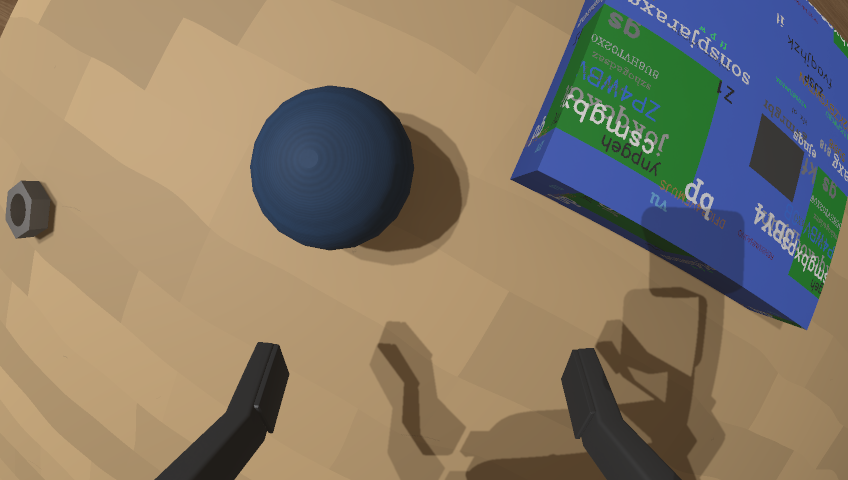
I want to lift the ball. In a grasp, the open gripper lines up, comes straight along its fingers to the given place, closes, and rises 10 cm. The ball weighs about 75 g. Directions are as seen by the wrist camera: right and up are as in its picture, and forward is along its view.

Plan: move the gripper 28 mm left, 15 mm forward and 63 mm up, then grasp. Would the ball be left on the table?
No.

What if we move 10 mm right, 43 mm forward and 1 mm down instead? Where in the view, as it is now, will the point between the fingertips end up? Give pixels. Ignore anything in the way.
[447, 339]
